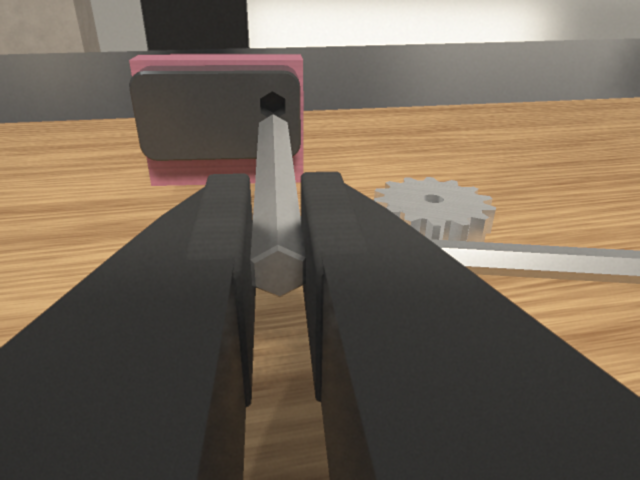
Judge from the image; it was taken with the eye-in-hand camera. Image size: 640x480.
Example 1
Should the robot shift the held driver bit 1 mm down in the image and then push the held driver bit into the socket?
Yes. It's already straight, so go ahead.
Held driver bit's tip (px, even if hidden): (273, 130)
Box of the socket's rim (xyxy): [259, 91, 285, 119]
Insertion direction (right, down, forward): [-0.10, -0.48, 0.87]
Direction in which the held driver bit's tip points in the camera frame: [-0.10, -0.48, 0.87]
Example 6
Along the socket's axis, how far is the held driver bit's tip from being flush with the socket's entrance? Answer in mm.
Hard to tell from nearly end-on: roughly 17 to 35 mm. A side view would help.
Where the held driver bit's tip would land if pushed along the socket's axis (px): (272, 103)
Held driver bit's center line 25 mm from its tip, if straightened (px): (274, 160)
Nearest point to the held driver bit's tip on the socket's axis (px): (273, 133)
